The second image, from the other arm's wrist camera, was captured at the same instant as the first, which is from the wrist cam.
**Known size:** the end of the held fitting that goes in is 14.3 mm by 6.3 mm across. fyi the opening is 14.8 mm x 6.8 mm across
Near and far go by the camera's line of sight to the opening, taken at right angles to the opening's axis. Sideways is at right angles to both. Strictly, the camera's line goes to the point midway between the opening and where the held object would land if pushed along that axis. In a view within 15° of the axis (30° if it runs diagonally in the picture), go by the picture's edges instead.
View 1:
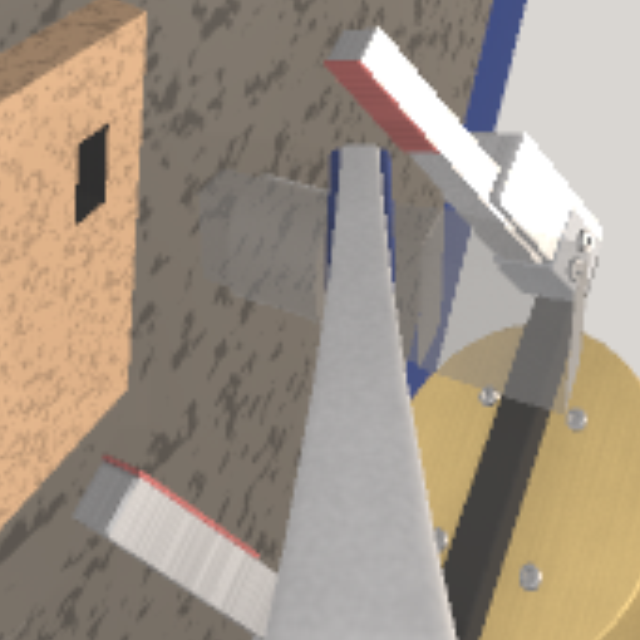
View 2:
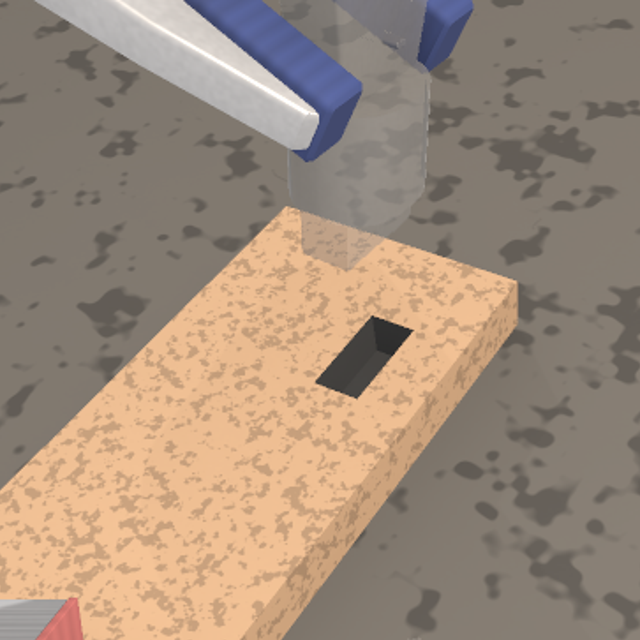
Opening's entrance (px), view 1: (91, 174)
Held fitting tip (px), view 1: (211, 222)
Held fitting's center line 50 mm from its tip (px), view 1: (559, 324)
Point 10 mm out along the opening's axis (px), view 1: (145, 200)
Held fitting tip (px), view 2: (357, 236)
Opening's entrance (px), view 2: (364, 355)
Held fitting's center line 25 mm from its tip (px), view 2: (359, 31)
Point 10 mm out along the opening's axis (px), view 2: (356, 298)
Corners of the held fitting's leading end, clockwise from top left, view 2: (304, 254), (366, 203), (407, 219), (348, 271)
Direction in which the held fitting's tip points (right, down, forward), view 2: [-0.09, 0.67, 0.73]
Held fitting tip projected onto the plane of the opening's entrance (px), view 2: (375, 359)
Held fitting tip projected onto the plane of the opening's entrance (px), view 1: (99, 168)

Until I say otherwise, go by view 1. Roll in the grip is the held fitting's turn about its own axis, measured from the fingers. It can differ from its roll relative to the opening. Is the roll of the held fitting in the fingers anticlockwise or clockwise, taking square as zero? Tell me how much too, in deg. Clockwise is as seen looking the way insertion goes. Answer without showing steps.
Clockwise, 1°

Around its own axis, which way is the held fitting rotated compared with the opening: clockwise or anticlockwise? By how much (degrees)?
0°
